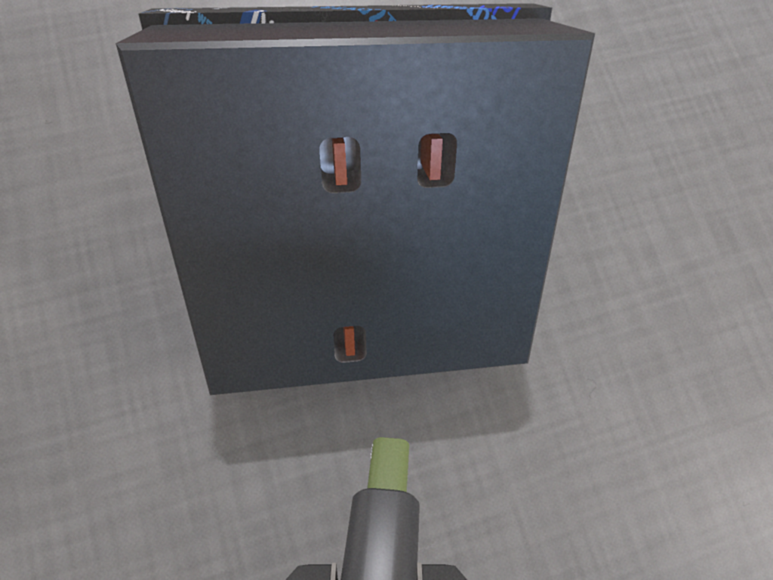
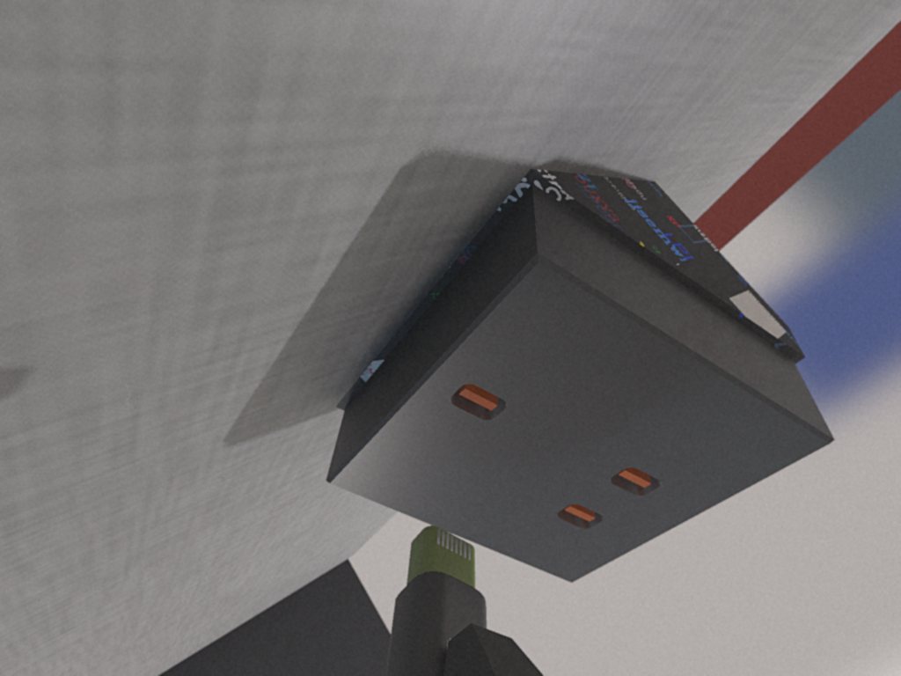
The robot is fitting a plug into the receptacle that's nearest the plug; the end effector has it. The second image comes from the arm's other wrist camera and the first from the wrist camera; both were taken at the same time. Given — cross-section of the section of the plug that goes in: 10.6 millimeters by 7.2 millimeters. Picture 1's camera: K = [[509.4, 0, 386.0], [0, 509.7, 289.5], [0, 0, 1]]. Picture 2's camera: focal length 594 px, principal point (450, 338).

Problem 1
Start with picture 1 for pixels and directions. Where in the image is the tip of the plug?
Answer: (391, 452)
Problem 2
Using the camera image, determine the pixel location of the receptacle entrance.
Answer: (350, 344)
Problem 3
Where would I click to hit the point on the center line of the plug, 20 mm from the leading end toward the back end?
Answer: (381, 556)
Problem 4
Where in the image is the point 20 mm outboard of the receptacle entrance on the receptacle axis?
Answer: (357, 403)
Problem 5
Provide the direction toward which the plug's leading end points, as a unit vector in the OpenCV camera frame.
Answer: [0.09, -0.63, 0.77]
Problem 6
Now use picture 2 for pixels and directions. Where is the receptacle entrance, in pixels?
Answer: (478, 402)
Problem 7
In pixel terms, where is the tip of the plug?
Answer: (442, 546)
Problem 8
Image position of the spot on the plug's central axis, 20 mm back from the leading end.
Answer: (438, 652)
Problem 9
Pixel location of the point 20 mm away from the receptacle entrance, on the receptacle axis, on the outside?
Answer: (475, 482)
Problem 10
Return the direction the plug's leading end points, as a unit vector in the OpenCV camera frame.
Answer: [0.03, -0.46, 0.89]
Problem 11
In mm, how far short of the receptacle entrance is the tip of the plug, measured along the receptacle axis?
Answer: 31.7 mm
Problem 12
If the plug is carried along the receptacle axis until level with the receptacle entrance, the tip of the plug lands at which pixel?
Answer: (454, 411)
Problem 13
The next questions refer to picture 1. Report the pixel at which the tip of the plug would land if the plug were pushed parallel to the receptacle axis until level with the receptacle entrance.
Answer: (372, 350)
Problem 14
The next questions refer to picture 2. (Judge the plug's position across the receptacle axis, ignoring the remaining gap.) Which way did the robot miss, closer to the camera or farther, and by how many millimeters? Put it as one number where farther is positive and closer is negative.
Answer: +3.2 mm
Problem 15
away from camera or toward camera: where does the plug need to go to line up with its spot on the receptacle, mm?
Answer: toward camera, 3.2 mm
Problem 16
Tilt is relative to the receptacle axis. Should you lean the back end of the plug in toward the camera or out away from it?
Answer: away
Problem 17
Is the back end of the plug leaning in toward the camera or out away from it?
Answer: toward
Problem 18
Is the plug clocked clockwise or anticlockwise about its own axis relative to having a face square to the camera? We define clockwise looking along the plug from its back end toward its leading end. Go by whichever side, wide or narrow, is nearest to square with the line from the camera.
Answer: Clockwise
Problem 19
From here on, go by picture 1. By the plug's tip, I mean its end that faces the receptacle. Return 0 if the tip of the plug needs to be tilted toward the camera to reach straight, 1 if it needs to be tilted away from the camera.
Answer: 1
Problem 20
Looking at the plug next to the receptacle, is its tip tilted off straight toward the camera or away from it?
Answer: Its tip is tilted off toward the camera.
